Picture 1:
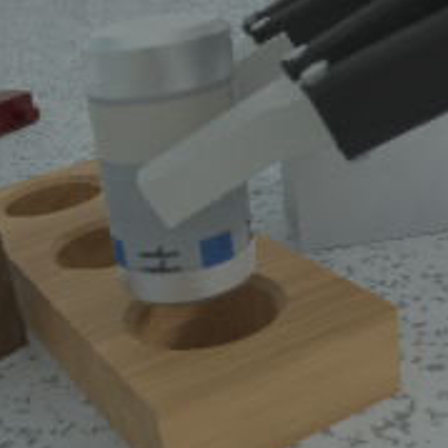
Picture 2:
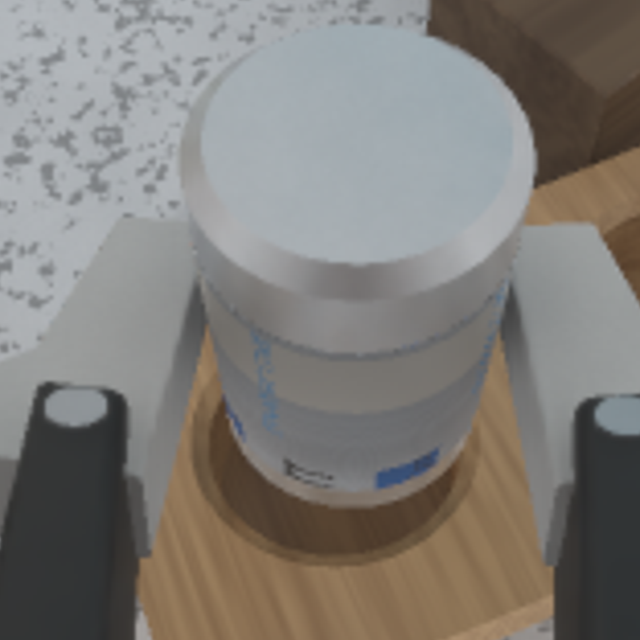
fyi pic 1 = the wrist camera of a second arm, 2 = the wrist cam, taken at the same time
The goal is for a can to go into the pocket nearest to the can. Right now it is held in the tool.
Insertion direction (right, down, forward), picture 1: [0.05, 0.85, 0.52]
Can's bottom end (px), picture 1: (189, 278)
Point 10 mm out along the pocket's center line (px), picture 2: (334, 404)
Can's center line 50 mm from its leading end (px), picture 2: (357, 154)
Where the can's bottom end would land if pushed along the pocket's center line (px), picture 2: (351, 422)
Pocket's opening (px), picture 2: (335, 436)
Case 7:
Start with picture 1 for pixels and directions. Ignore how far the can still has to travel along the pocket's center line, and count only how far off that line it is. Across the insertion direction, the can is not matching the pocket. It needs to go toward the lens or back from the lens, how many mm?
Toward the lens, 1.8 mm.
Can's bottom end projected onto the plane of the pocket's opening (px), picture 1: (193, 304)
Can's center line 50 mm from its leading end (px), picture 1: (155, 38)
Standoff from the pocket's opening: 6.0 mm
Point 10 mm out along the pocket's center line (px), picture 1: (197, 263)
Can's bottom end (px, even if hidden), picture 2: (351, 403)
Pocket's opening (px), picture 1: (203, 306)
